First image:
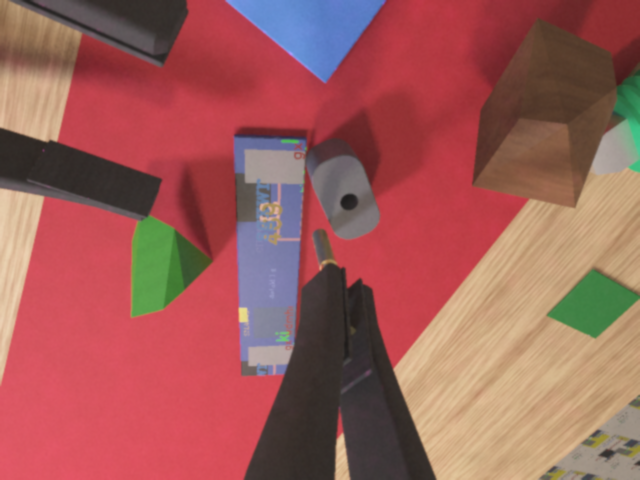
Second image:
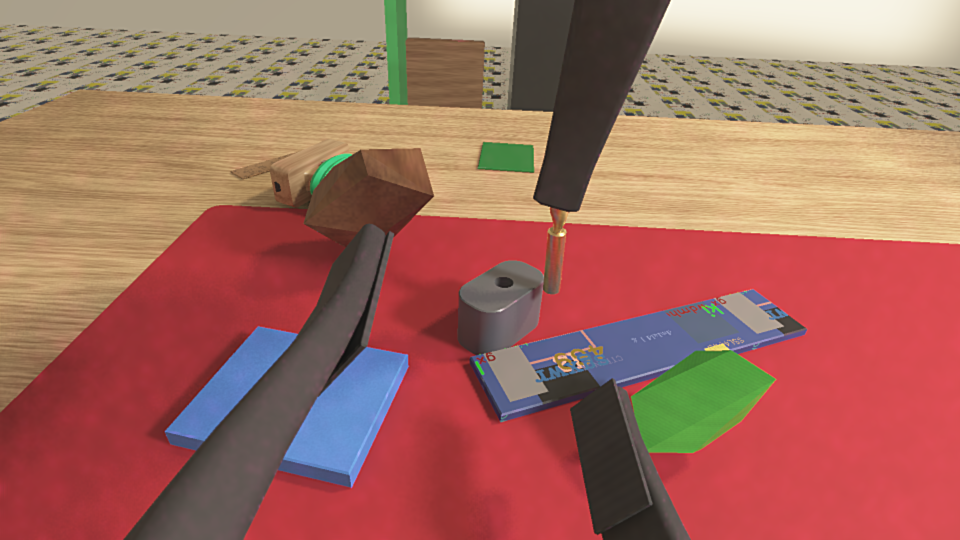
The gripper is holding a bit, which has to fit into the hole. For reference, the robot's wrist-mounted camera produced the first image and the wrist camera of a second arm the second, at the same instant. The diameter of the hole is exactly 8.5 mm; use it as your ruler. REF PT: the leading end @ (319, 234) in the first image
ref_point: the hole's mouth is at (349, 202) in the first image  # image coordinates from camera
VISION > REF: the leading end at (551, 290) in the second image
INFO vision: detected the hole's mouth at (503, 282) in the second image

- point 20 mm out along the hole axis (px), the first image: (359, 222)
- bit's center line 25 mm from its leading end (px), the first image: (327, 261)
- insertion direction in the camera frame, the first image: [-0.14, -0.50, 0.86]
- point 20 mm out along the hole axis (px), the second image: (507, 243)
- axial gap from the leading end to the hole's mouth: 0.3 mm
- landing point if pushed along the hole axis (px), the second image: (551, 291)
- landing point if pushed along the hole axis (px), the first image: (319, 234)
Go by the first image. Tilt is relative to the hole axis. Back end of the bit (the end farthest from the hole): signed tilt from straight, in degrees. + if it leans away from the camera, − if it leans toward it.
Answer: -3°
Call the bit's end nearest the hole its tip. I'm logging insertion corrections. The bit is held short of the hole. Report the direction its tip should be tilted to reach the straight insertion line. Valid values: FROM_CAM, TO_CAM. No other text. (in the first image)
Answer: TO_CAM
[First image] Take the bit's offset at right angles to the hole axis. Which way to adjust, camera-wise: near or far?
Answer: Near.
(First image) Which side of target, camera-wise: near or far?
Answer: Far.
